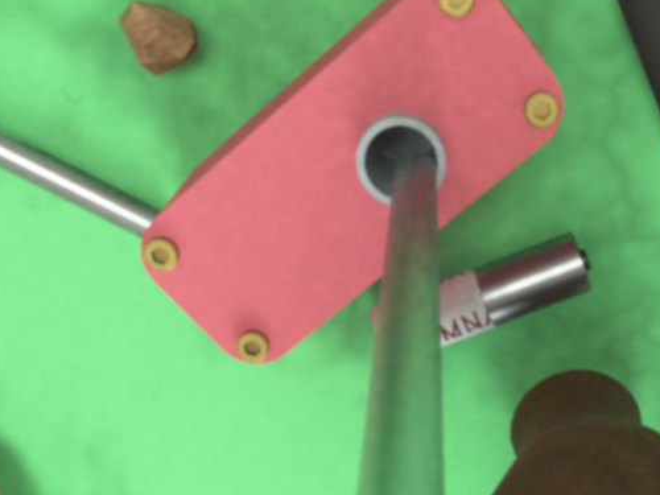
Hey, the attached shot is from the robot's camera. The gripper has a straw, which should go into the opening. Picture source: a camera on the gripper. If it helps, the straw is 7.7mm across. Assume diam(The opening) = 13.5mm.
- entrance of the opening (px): [401, 162]
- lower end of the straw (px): [415, 173]
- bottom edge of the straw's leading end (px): [416, 194]
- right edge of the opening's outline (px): [437, 162]
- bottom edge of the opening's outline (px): [402, 199]
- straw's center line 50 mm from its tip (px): [411, 257]
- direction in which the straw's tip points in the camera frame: [-0.06, -0.45, 0.89]
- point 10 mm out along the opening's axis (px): [399, 176]
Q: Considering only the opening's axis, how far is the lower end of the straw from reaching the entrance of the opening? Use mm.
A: Unclear when looking along the axis: probably 0 to 11 mm. A look from the side would help.
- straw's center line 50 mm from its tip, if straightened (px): [411, 257]
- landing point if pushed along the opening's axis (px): [415, 172]
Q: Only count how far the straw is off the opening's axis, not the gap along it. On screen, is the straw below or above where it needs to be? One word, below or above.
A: below
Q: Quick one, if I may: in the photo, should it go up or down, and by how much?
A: Up, 2 mm
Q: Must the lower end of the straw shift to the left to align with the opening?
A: yes
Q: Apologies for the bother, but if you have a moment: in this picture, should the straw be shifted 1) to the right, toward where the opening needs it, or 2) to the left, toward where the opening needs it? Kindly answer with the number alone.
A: 2
